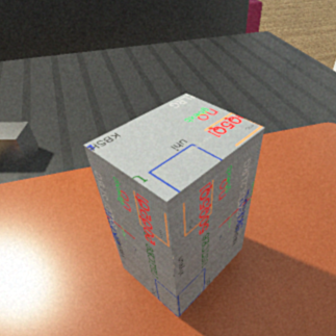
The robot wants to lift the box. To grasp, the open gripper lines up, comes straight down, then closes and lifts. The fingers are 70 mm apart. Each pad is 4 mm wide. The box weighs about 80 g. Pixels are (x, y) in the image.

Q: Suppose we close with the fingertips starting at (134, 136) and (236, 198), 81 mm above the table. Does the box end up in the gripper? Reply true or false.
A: true
